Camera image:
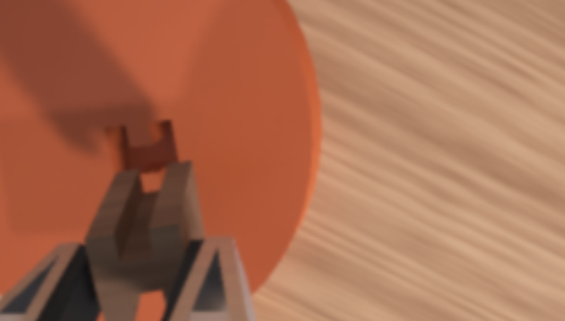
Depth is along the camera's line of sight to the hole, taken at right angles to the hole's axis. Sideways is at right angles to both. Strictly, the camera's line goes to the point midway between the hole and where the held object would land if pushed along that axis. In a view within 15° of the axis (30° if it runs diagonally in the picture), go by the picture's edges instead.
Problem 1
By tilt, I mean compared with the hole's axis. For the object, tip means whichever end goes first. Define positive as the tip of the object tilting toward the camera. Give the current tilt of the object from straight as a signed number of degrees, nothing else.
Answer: -15

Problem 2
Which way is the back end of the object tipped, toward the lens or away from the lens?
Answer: Toward the lens

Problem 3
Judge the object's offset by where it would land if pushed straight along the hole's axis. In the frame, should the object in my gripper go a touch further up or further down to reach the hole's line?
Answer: up

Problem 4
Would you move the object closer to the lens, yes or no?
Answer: No

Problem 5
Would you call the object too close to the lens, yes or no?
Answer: Yes
